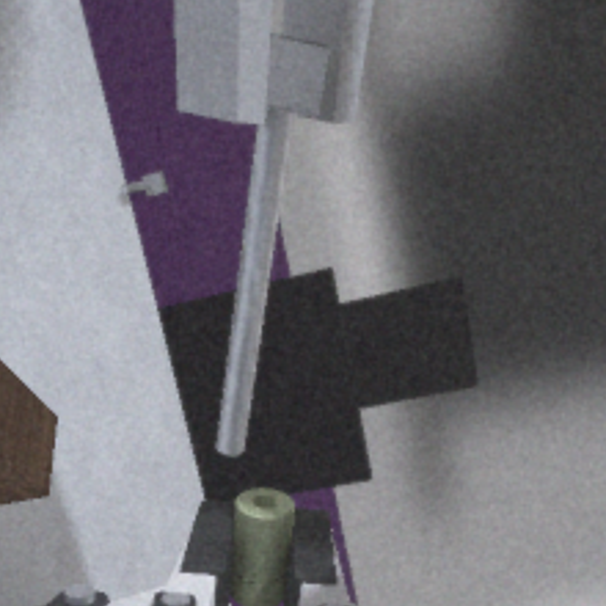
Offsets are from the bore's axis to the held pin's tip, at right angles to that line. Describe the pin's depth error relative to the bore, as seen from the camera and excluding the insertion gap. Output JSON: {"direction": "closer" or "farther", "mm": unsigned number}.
{"direction": "closer", "mm": 3.5}

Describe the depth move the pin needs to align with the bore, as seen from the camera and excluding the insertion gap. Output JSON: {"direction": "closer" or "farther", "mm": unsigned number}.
{"direction": "farther", "mm": 3.5}

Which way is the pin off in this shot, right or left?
It's off to the left.

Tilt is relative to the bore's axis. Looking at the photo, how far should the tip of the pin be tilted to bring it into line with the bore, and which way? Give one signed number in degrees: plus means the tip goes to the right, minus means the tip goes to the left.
4°

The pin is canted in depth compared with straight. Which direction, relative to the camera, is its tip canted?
Toward the camera

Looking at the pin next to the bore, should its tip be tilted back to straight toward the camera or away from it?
Its tip should be tilted back away from the camera.
